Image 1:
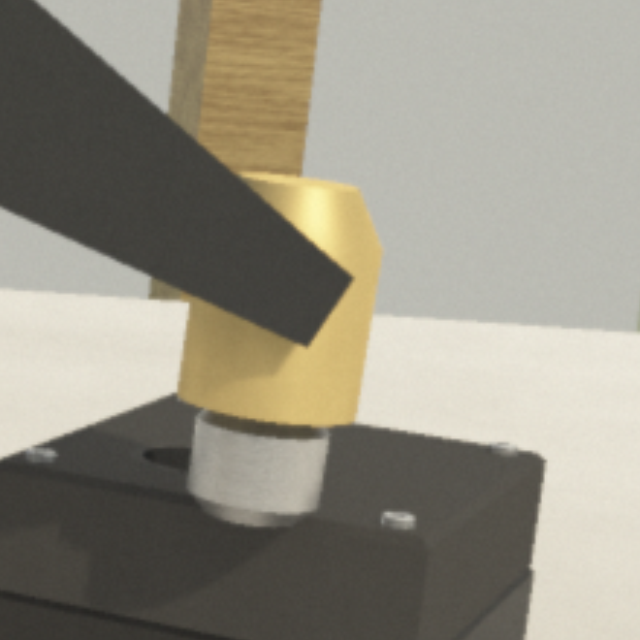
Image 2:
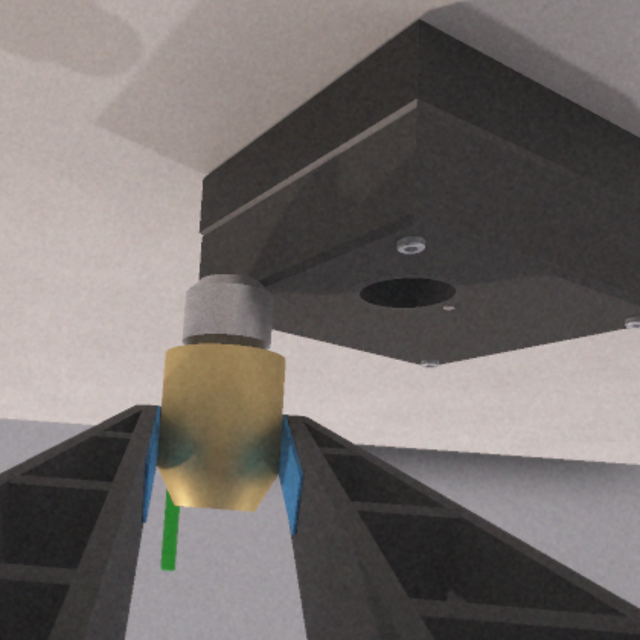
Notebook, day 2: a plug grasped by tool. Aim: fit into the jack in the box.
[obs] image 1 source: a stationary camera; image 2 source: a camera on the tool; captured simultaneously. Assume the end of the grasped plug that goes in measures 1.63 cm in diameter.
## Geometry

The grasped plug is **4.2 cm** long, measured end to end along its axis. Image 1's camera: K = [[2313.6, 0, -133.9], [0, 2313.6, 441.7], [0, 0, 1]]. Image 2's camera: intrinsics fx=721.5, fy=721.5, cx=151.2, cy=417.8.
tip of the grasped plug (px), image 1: (249, 515)
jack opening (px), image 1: (203, 460)
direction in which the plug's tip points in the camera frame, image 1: [-0.11, 0.97, 0.21]
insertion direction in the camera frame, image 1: [-0.08, 0.98, 0.21]
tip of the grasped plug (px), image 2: (230, 283)
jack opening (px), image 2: (406, 293)
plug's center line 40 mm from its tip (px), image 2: (215, 499)
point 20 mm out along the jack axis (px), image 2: (403, 400)
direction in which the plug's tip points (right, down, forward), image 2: [0.08, -0.99, 0.11]
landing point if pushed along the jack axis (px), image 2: (230, 282)
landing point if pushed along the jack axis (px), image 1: (249, 517)
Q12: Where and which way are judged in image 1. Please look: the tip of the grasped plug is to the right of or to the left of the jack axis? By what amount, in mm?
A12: right, 6.8 mm
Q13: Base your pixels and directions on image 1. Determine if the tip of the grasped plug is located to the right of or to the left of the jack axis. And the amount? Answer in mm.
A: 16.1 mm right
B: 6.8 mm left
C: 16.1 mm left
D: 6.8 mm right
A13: D
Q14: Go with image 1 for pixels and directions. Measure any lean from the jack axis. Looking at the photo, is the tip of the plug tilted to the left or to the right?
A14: To the left.
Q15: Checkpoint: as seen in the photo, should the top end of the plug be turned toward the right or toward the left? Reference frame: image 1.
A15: left
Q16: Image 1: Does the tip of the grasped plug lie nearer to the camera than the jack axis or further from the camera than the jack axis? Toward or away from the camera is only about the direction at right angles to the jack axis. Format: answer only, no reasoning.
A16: nearer
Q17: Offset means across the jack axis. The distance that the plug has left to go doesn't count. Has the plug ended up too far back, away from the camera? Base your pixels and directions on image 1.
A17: No
